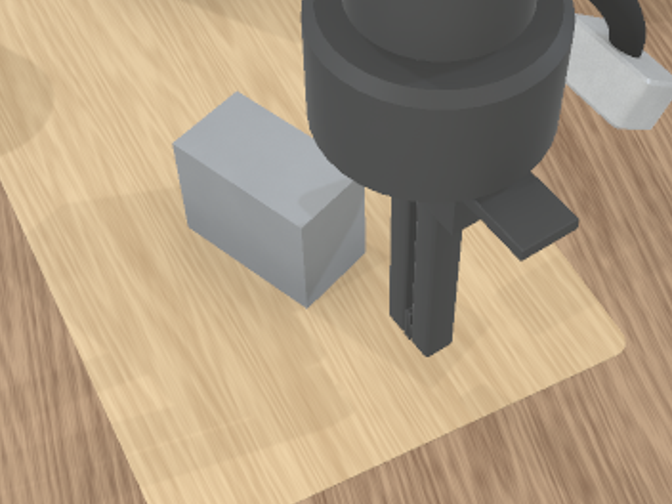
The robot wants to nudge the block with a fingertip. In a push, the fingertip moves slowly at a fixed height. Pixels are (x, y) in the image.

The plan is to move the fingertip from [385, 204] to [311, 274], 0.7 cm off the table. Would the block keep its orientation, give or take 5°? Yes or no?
No
